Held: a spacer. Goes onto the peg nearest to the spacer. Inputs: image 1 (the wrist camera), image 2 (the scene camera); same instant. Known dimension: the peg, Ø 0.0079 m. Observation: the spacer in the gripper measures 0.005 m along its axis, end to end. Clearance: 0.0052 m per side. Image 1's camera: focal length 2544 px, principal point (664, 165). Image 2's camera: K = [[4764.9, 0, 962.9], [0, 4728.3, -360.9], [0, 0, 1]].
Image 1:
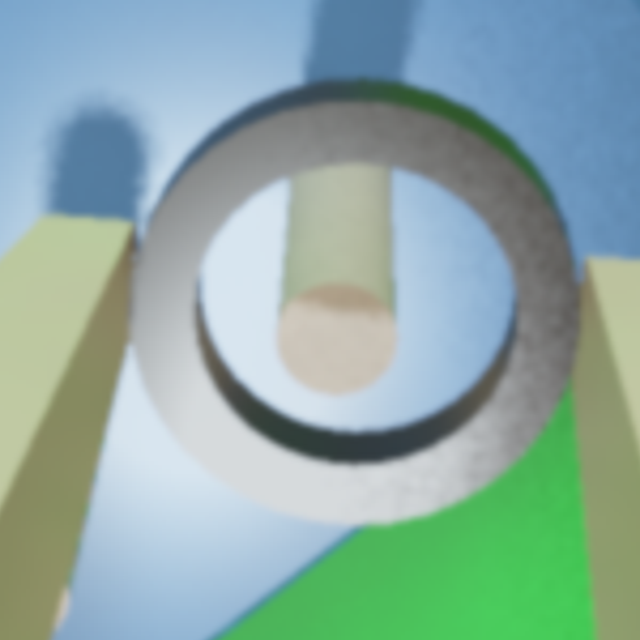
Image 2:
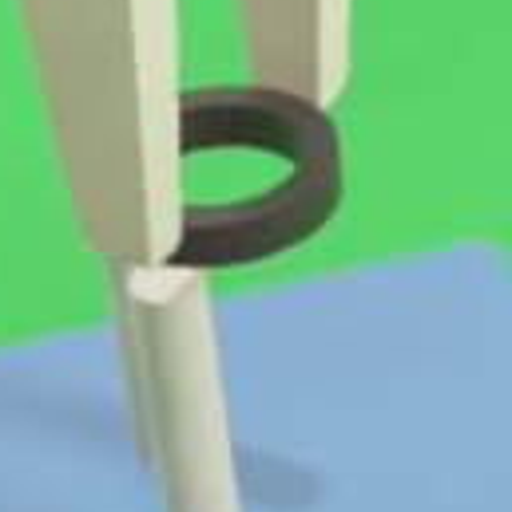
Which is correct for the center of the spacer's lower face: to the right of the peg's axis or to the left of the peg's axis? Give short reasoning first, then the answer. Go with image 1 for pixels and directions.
Leading end at (359, 286), peg at (336, 339)
Gap along the axis ≈ 13.7 mm
Pushed straight on, it lands at (359, 212)
Its miss has a component of 20.8 px to the right
Scale that way ≈ 15.58 px/mm
Offset = 20.8 / 15.58 = 1.3 mm
So: right
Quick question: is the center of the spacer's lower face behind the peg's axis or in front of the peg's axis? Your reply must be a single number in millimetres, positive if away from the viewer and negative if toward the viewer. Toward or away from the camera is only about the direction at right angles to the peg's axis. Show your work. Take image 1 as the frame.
Image 1: leading end at (359, 286), peg at (336, 339)
Image 2: leading end at (218, 197), peg at (166, 279)
Let g be the gap along the axis, d the offset away from image 1's camera, and s the offset to the right in image 1
s ≈ 1.3 mm
In image 1 it looks -3.2 mm out along the axis: 0.37 g + 0.93 d - 0.01 s = -3.2
In image 2 it looks 7.5 mm out along the axis: 0.81 g + 0.34 d - 0.48 s = 7.5
Solving: g = 13.8 mm, d = -8.9 mm
So: -8.9
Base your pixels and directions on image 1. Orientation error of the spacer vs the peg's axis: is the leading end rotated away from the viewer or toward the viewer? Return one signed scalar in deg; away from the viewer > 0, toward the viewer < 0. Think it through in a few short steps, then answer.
Leading end at (359, 286)
10 mm back along its center line: (354, 346)
If it were straight, that would be at (359, 348)
The difference has a component of 1.9 px toward the viewer
At about 16.83 px/mm, that's 1.9 / 16.83 = 0.1 mm
Its tail end leans asin(0.1 / 10) = 1° that way, so its leading end points away from the viewer
So: 1
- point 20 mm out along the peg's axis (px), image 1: (333, 467)
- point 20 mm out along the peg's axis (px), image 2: (143, 124)
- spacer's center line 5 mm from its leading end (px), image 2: (213, 157)
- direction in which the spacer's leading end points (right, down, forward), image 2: [0.02, 0.88, 0.47]
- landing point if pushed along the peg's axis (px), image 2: (233, 303)
